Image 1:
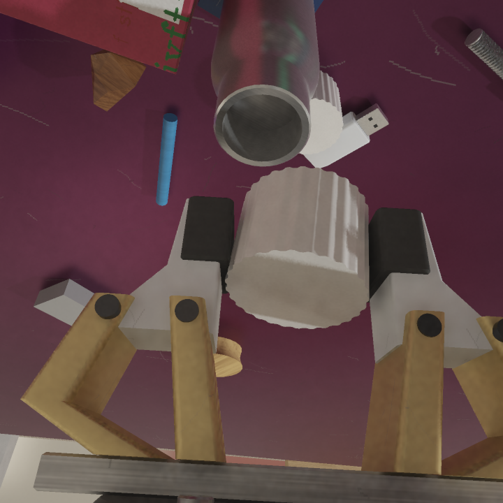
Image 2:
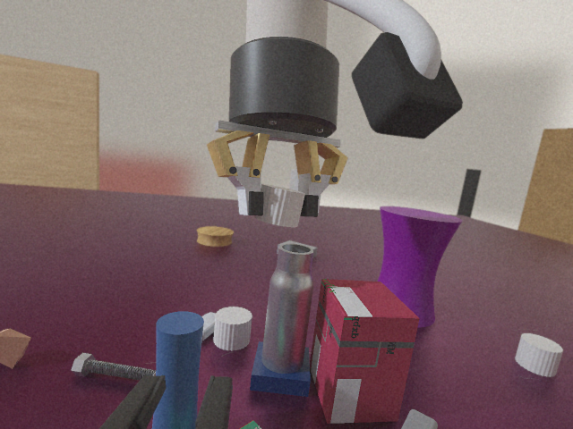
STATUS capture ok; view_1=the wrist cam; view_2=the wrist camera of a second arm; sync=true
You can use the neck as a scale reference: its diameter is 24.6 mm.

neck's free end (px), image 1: (262, 130)
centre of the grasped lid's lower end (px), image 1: (304, 214)
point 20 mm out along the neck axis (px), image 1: (259, 186)
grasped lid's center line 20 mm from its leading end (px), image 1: (296, 279)
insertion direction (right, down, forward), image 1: [0.05, -0.80, 0.60]
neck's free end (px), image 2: (296, 248)
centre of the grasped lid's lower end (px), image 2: (276, 221)
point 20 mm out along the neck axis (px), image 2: (299, 220)
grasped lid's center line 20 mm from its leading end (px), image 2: (282, 193)
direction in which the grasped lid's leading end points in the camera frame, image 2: [-0.22, 0.97, 0.14]
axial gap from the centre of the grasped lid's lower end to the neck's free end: 16.4 mm
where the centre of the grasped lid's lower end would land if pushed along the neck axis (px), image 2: (273, 243)
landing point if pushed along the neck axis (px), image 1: (302, 170)
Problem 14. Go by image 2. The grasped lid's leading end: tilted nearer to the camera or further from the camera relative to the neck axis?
nearer
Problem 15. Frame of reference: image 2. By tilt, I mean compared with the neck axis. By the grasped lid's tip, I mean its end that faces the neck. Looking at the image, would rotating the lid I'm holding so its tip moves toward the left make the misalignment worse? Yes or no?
Yes
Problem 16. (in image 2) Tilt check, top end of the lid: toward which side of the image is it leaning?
Right
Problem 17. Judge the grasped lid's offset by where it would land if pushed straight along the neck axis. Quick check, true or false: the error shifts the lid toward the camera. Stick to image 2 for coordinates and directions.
False
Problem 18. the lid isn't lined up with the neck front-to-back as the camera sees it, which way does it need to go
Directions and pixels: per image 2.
forward, toward the camera
